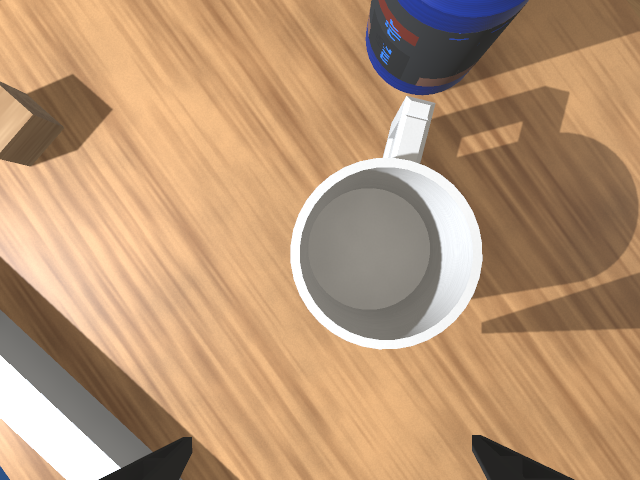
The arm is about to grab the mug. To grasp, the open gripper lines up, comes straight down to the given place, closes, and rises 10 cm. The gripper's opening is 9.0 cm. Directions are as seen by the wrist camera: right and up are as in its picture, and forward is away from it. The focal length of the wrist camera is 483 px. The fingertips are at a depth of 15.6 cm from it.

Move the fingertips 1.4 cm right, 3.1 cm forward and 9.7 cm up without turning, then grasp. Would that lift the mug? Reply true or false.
false
